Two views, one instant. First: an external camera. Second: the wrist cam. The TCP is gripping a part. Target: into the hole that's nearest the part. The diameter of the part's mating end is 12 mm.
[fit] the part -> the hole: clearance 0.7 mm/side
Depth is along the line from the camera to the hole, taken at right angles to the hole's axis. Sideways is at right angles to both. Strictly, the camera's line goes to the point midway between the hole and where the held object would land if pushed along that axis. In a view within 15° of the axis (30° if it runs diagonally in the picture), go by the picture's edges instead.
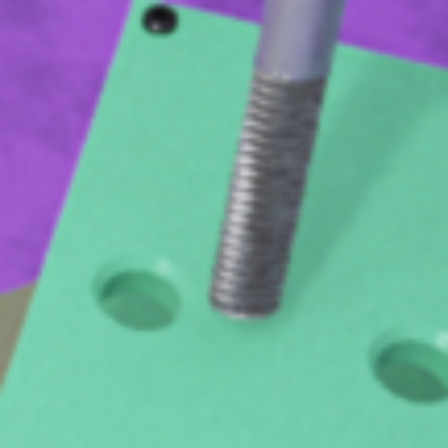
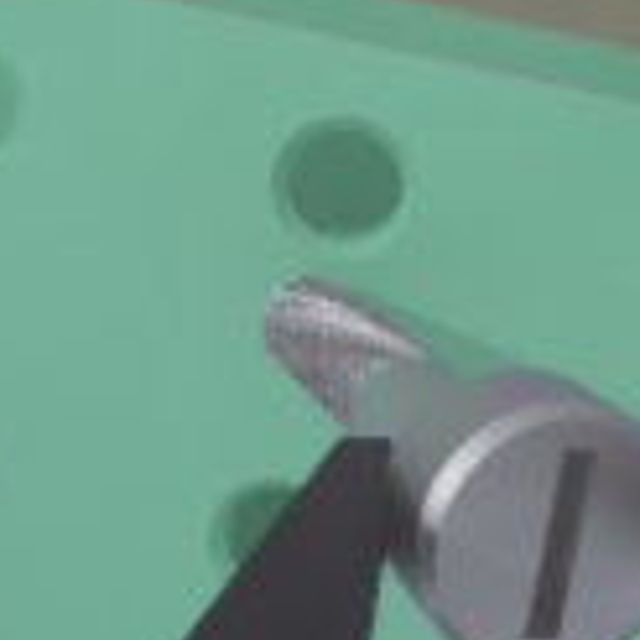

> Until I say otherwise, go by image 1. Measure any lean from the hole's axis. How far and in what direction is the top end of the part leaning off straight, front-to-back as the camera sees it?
20° away from the camera
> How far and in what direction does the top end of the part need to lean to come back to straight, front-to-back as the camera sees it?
20° toward the camera
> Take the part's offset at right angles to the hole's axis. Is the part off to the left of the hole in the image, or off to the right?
It's off to the right.
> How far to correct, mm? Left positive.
15.7 mm
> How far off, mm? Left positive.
-15.7 mm
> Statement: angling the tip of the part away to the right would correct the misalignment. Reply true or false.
false
